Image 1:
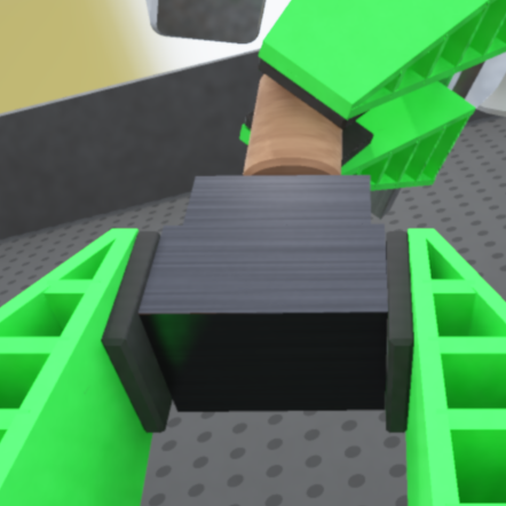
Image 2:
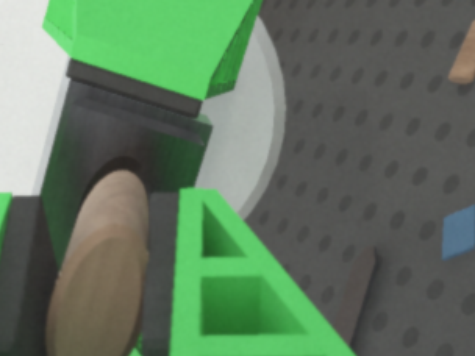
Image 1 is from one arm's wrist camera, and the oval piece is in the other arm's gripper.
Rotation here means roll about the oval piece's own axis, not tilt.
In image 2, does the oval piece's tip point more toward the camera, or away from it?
Away
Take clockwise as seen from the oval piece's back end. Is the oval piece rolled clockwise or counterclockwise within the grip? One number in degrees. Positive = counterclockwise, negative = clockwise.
-19
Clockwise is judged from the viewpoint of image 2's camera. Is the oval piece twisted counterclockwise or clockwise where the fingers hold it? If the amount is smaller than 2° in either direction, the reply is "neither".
Clockwise
